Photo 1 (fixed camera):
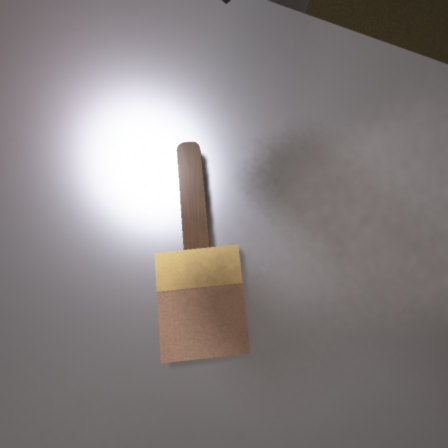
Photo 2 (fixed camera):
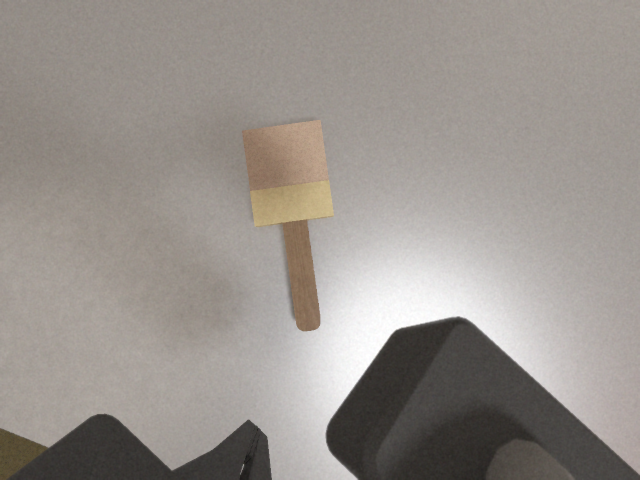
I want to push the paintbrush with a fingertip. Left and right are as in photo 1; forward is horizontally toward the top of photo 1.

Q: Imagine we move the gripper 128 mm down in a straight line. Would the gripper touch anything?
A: Yes.
